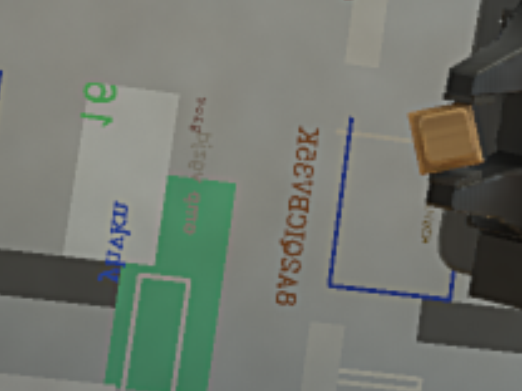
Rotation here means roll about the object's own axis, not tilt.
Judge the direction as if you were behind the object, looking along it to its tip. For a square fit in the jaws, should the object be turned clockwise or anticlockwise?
Anticlockwise

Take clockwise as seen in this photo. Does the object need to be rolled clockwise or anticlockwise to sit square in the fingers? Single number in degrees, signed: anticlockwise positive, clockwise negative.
-22

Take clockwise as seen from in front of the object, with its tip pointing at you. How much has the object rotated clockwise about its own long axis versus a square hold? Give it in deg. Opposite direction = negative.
-22
